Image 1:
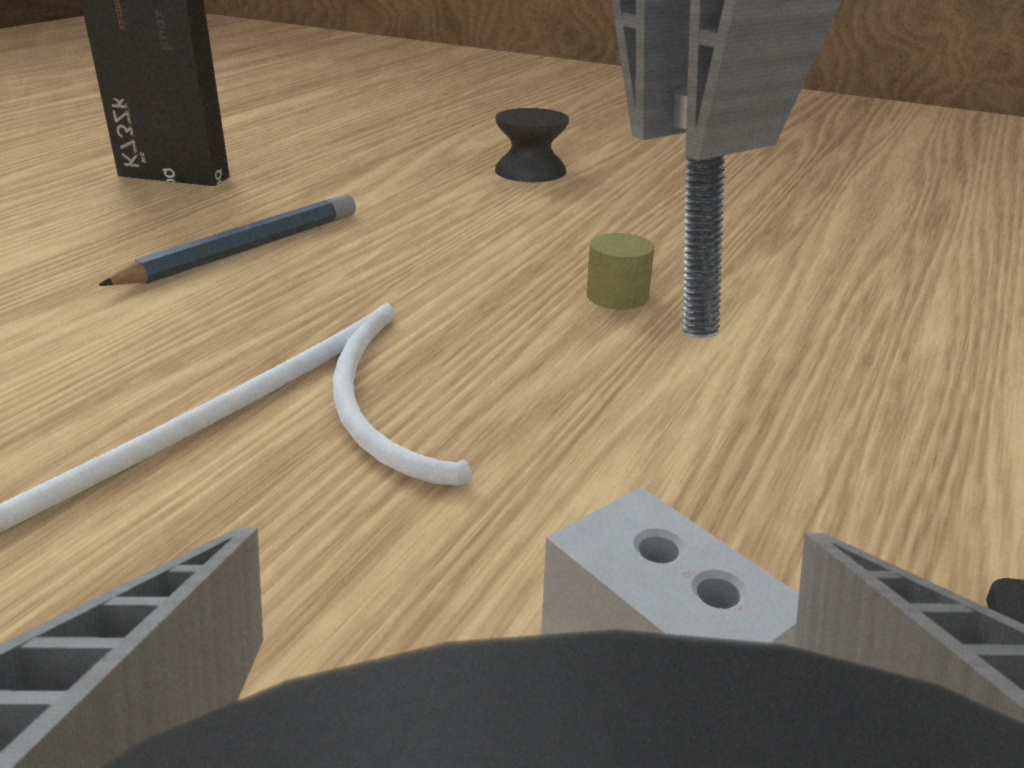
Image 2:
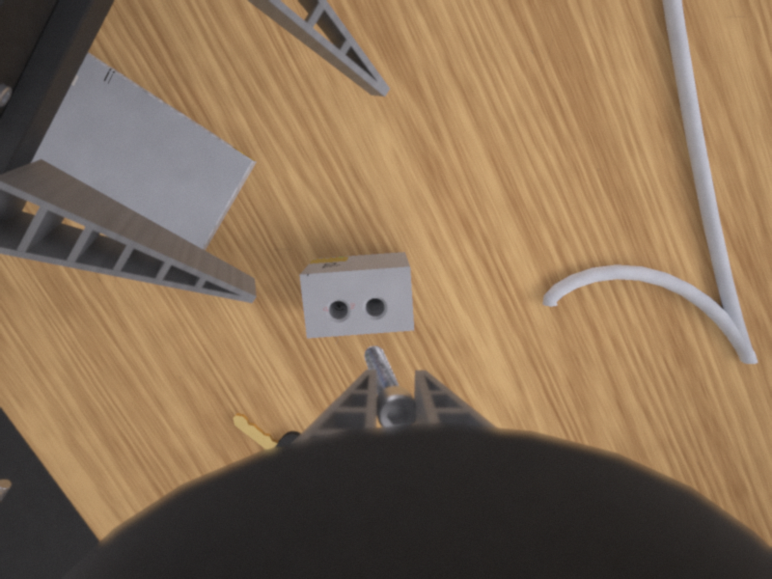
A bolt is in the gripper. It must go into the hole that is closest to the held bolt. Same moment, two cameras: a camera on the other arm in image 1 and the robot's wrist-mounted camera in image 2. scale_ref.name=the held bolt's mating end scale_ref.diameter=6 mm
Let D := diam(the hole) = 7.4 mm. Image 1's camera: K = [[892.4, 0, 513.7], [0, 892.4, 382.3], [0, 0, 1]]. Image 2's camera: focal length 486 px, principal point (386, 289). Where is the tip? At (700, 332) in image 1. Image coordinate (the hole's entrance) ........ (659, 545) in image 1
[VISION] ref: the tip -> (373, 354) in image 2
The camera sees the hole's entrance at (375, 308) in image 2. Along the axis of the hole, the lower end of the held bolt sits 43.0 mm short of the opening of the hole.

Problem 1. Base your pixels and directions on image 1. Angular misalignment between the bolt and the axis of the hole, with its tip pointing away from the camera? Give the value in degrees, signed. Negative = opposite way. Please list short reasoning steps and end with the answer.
If it were straight, the bolt would be seen about 63° from end-on
It's seen about 70° from end-on
Its back end leans 70 - 63 = 7° further from the camera, so its tip points nearer to the camera
Answer: -7

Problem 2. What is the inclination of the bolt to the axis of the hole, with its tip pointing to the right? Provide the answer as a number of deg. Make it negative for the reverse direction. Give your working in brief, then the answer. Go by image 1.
Tip at (700, 332)
20 mm back along its center line: (704, 207)
If it were straight, that would be at (717, 212)
The difference has a component of 14.3 px to the left
At about 6.8 px/mm, that's 14.3 / 6.8 = 2.1 mm
Its back end leans asin(2.1 / 20) = 6° that way, so its tip points to the right
Answer: 6

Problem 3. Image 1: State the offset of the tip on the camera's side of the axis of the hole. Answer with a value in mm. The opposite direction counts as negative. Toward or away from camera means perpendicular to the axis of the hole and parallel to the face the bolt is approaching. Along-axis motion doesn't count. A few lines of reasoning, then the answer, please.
Image 1: tip at (700, 332), hole at (659, 545)
Image 2: tip at (373, 354), hole at (375, 308)
Let g be the gap along the axis, d the offset away from image 1's camera, and s the offset to the right in image 1
s ≈ 2.0 mm
In image 1 it looks 34.3 mm out along the axis: 0.76 g + 0.65 d = 34.3
In image 2 it looks 0.1 mm across the axis (right is positive): 0.7 d - 0.72 s = 0.1
Solving: g = 43.2 mm, d = 2.2 mm
Answer: -2.2
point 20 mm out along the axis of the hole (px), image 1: (671, 456)
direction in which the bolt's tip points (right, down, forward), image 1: [0.06, 0.92, 0.39]
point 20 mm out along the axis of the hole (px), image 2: (374, 322)
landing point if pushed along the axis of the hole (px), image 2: (375, 315)
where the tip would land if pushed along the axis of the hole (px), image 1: (671, 539)
